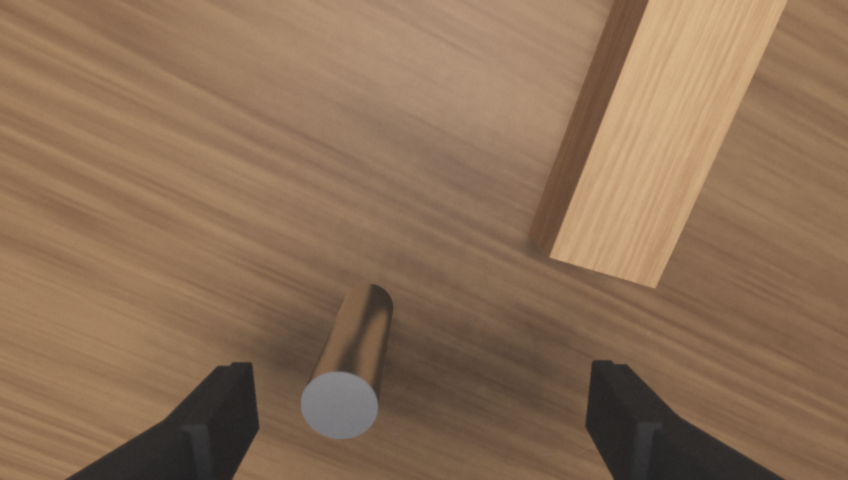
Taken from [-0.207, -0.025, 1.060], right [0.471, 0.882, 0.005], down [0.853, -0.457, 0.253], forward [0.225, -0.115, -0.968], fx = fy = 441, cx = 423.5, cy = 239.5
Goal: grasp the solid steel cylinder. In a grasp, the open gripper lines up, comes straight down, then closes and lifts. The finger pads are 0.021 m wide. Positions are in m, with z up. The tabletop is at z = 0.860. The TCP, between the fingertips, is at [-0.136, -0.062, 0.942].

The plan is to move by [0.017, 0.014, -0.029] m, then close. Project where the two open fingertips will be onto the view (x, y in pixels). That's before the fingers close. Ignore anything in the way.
[341, 370] and [611, 369]

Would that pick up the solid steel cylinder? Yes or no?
No

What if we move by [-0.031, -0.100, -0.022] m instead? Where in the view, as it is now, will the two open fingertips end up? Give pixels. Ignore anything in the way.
[1, 409] and [279, 407]

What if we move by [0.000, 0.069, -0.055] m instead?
[447, 244] and [694, 244]

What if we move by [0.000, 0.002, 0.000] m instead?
[261, 393] and [592, 391]

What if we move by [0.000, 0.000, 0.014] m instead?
[237, 426] and [606, 424]

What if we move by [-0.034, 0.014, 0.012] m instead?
[210, 298] and [602, 296]

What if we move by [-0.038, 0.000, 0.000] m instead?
[181, 292] and [535, 290]

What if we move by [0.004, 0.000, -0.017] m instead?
[281, 377] and [575, 375]

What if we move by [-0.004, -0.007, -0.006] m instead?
[237, 386] and [555, 384]
